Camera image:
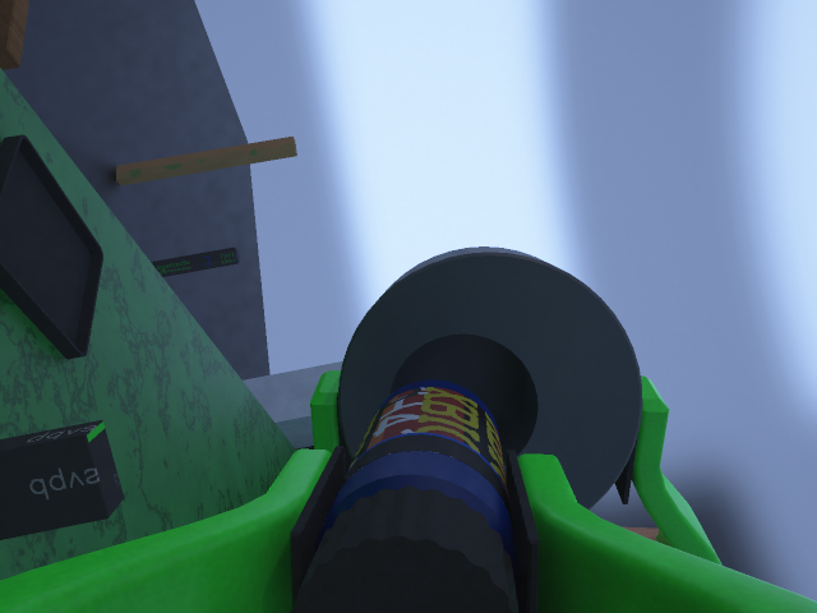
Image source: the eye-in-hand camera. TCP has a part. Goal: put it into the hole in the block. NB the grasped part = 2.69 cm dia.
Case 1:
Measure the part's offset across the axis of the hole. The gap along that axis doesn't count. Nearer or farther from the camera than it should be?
farther

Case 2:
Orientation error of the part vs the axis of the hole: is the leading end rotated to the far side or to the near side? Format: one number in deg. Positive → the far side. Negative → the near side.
0.0

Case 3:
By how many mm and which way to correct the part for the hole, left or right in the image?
6.2 mm right

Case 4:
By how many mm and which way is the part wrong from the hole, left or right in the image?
6.2 mm left
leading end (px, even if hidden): (433, 440)
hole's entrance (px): (462, 407)
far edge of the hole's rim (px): (461, 477)
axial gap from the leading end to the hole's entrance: 16.9 mm
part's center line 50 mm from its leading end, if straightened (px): (422, 581)
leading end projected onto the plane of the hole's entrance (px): (436, 414)
